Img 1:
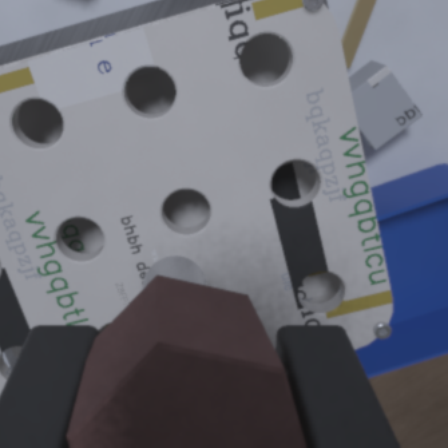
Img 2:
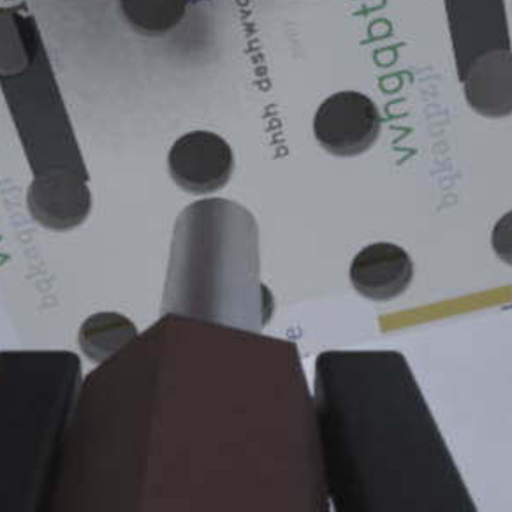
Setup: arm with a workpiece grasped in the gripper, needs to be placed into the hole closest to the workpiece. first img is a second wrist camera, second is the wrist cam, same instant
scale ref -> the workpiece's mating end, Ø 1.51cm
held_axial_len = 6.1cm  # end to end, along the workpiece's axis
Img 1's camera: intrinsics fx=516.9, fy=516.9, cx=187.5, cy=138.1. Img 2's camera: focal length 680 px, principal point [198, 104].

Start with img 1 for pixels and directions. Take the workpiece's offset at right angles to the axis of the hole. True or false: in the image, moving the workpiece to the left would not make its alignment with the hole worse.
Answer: False

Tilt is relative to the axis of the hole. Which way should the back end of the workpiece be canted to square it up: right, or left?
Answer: It should be canted left.

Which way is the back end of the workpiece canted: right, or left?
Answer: It's canted right.

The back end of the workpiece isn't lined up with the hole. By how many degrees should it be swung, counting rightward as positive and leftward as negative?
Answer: -3°

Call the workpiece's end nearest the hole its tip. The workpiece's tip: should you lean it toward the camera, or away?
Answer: toward

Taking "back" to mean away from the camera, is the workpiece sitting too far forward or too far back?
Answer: too far back

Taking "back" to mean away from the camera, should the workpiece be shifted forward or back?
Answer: forward

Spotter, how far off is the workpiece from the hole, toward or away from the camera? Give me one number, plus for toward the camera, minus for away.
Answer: -1.9 mm
